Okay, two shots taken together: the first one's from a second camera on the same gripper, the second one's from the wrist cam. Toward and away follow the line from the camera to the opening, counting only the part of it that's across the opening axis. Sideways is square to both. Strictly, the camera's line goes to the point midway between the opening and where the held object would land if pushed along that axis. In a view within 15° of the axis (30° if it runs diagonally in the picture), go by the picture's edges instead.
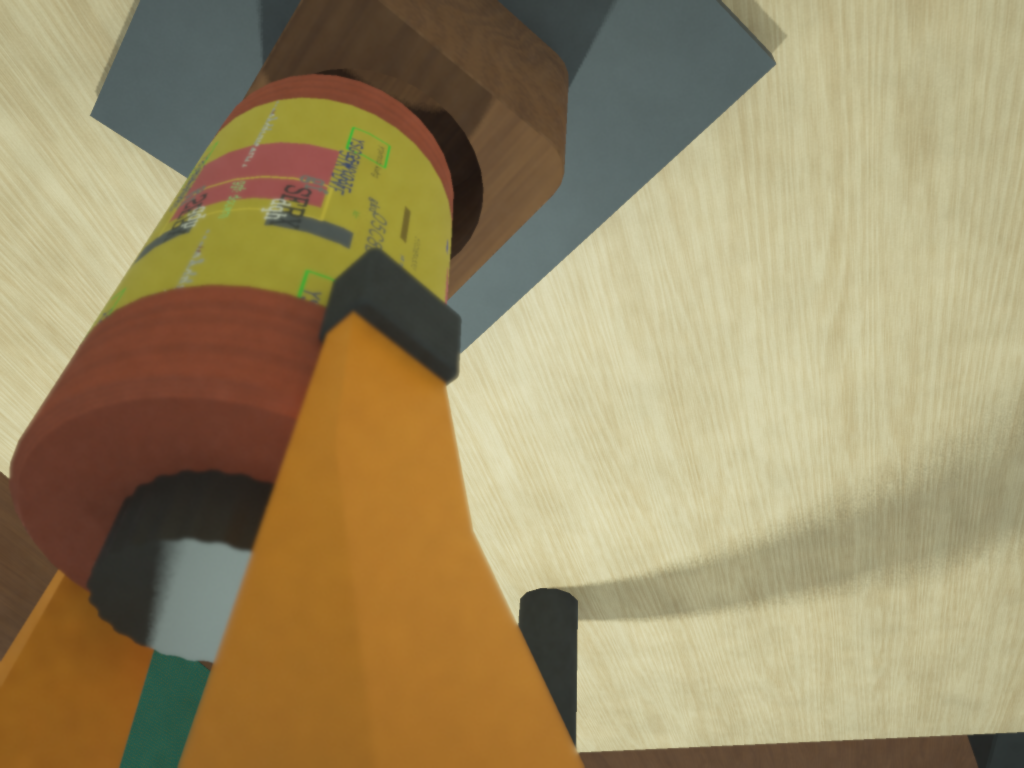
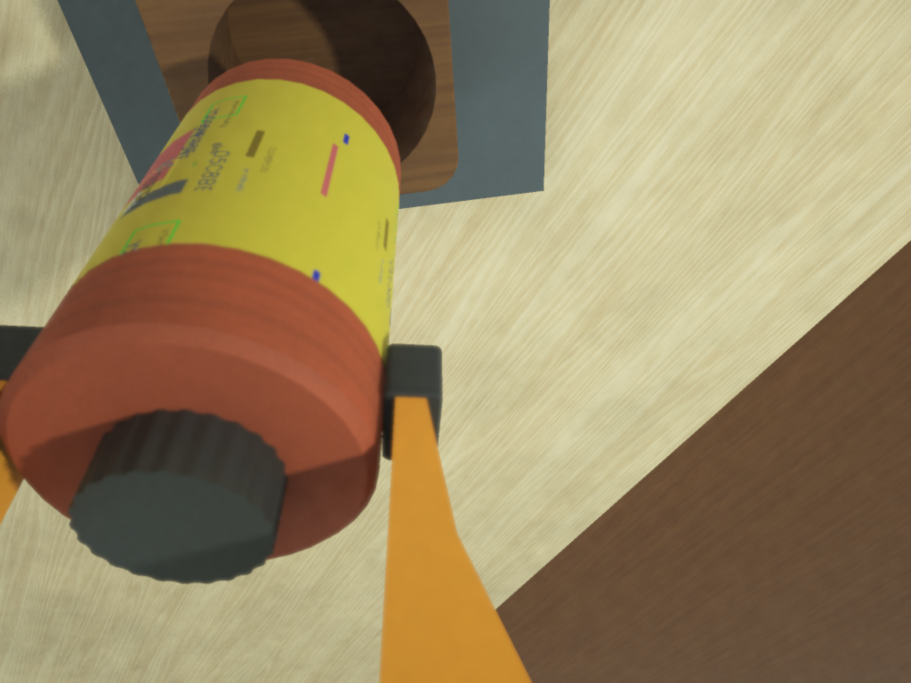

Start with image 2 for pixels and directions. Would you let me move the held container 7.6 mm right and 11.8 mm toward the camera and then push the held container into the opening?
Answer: No. Tilt the held container's back end 6° right, pivoting on its leading end. Then make that move, and push it straight in.
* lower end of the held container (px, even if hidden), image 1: (336, 191)
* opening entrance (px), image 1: (367, 185)
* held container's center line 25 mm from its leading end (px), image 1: (320, 240)
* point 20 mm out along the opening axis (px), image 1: (353, 221)
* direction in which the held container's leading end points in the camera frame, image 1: [-0.03, -0.66, 0.75]
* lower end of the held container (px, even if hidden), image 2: (295, 164)
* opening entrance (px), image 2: (325, 89)
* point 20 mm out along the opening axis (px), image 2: (324, 117)
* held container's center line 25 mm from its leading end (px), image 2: (281, 207)
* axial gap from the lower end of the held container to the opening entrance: 28.0 mm
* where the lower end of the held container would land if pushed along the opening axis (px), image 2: (299, 121)
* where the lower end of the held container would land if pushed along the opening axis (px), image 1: (359, 142)
